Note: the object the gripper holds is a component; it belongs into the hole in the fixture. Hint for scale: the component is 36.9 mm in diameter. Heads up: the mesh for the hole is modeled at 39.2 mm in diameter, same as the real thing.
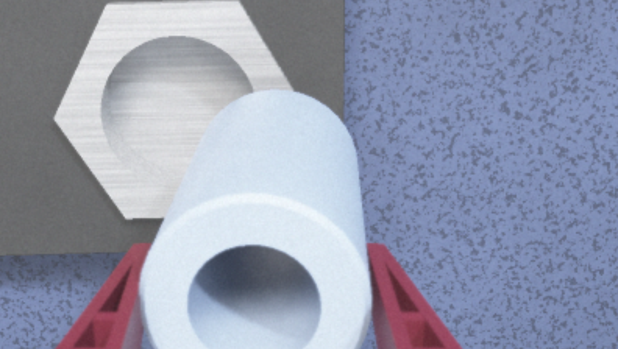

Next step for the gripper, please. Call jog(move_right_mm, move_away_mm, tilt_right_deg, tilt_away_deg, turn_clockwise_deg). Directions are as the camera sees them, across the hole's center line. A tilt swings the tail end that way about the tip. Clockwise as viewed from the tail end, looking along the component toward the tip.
jog(-24.3, -3.2, 4, 1, 0)
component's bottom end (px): (276, 170)
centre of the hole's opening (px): (179, 115)
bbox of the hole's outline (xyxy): [100, 36, 257, 188]
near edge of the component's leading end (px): (286, 90)
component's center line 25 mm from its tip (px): (270, 205)
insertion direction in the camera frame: [0.00, -0.42, 0.91]
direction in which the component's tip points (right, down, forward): [0.06, -0.40, 0.92]
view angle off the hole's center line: 15.7 degrees
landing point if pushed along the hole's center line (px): (274, 138)
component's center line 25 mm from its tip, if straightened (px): (278, 208)
